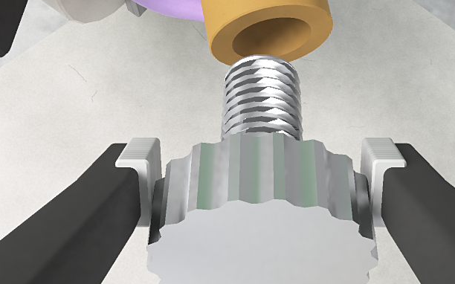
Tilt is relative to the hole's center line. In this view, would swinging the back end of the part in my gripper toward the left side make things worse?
Yes
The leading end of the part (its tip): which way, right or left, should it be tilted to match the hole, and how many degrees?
Left, 7.9°
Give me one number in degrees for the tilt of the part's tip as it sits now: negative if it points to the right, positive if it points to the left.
-7.9°
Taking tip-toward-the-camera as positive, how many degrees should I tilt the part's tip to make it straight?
21.9 degrees
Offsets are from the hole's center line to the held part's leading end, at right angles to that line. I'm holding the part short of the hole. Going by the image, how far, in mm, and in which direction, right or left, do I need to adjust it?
5 mm, right
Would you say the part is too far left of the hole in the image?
Yes
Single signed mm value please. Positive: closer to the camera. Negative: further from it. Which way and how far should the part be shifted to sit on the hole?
-3
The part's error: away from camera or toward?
Toward the camera.
